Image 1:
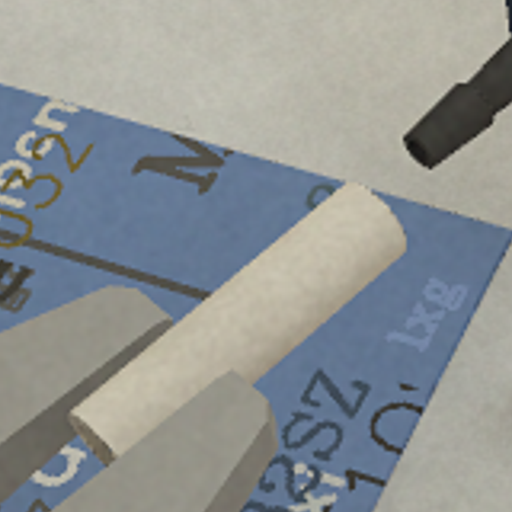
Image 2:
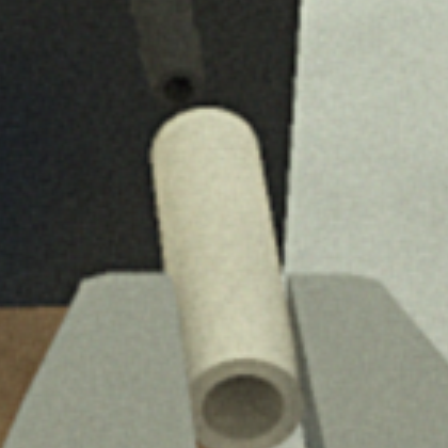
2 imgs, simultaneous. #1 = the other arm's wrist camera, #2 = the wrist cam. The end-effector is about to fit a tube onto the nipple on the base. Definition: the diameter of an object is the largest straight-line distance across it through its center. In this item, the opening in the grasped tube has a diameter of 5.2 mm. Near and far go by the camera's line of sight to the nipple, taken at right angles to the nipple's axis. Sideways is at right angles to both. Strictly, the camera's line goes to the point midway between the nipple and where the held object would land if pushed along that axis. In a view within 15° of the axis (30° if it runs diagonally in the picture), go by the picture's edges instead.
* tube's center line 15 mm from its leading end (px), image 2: (222, 273)
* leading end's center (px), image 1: (377, 215)
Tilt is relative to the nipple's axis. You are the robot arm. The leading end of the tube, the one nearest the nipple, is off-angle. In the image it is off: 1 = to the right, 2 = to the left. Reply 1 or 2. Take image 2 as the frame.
1
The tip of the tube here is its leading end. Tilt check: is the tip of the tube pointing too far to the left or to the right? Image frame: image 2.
right
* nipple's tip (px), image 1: (419, 151)
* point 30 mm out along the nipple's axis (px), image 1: (150, 383)
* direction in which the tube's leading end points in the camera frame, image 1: [0.65, -0.59, 0.48]
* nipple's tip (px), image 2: (178, 89)
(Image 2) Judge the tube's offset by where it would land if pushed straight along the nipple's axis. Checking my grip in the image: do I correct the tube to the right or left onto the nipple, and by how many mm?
Left, 0.9 mm
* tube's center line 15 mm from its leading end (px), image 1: (242, 330)
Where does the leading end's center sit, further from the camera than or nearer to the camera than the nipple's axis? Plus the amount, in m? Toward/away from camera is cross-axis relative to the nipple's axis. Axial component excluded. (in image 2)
0.0016 m further
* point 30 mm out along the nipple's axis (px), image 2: (227, 325)
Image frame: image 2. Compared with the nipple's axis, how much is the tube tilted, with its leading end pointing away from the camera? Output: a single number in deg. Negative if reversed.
-1.0
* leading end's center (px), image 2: (204, 151)
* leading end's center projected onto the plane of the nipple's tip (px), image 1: (431, 168)
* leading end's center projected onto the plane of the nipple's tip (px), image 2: (194, 105)
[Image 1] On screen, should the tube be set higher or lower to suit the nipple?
higher
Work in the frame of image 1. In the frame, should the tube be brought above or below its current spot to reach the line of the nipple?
Above
